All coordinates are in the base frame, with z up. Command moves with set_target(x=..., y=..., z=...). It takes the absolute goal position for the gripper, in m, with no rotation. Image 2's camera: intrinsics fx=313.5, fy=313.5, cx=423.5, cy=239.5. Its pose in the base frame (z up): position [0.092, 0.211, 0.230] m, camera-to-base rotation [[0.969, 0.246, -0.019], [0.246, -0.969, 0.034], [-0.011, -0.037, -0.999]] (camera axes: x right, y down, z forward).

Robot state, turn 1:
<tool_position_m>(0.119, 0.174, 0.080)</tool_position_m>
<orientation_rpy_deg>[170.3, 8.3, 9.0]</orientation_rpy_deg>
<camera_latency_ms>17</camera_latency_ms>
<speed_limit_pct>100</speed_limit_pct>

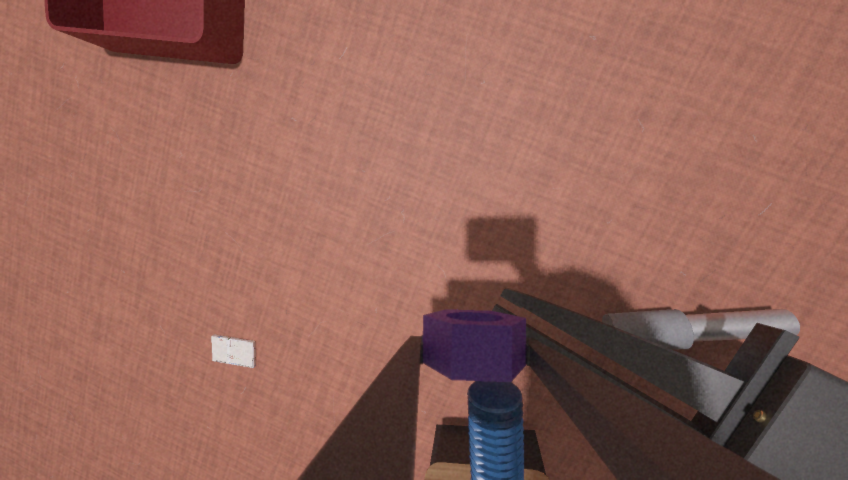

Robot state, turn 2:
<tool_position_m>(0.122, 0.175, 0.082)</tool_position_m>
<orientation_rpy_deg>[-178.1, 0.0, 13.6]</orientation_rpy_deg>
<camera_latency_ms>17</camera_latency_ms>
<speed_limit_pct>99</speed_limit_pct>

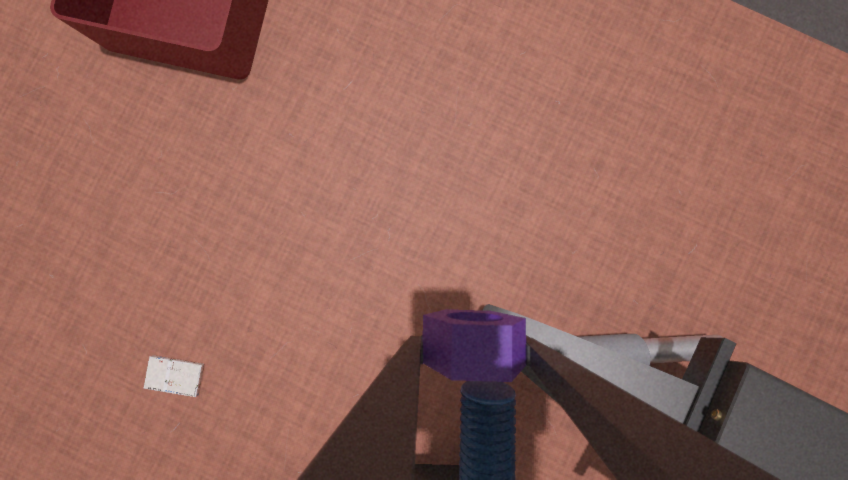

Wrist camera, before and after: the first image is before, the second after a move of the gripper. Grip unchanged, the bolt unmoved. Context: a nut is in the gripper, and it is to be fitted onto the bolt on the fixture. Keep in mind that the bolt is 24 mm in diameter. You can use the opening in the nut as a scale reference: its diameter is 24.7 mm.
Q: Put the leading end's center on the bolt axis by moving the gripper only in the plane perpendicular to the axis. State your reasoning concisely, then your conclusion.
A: Now at (0.122, 0.175, 0.082)
Move by (0.006, 0.001, -0.002)
x: 0.122 + 0.006 = 0.128
y: 0.175 + 0.001 = 0.176
z: 0.082 - 0.002 = 0.080
So: set_target(x=0.128, y=0.176, z=0.080)

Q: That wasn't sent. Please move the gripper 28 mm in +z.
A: set_target(x=0.122, y=0.175, z=0.110)
